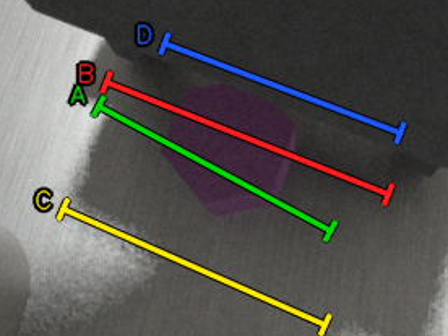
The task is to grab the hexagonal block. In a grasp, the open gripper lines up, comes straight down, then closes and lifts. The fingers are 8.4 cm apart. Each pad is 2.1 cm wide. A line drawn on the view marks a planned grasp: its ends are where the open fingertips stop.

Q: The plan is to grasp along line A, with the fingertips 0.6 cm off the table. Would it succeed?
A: Yes.
